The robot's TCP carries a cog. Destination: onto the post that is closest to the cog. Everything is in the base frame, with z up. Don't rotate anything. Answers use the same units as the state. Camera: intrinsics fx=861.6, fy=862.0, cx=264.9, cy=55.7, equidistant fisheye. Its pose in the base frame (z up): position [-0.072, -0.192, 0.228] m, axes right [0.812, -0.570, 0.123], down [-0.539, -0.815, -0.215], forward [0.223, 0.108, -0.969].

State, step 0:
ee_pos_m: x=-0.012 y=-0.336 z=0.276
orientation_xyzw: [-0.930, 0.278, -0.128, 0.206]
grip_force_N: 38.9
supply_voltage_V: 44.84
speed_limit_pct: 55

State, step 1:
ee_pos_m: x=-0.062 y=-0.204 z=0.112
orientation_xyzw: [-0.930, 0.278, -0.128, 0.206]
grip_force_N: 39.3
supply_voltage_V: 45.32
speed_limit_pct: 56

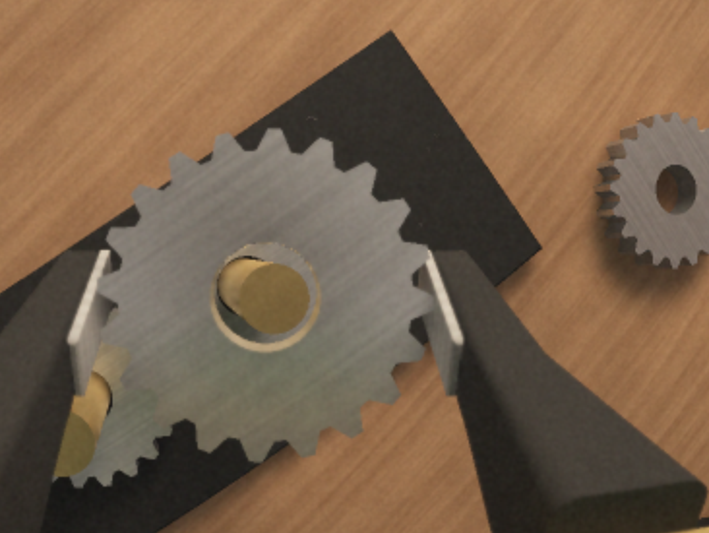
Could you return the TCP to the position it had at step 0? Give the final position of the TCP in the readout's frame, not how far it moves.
x=-0.012 y=-0.336 z=0.276

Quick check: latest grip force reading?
39.3 N

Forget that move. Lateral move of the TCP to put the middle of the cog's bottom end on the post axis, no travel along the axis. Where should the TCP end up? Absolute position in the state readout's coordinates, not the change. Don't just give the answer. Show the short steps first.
Now at x=-0.062 y=-0.204 z=0.112
Move by x=0.003 y=-0.005 z=0.000
x: -0.062 + 0.003 = -0.059
y: -0.204 - 0.005 = -0.209
z: 0.112 + 0.000 = 0.112
Final answer: x=-0.059 y=-0.209 z=0.112
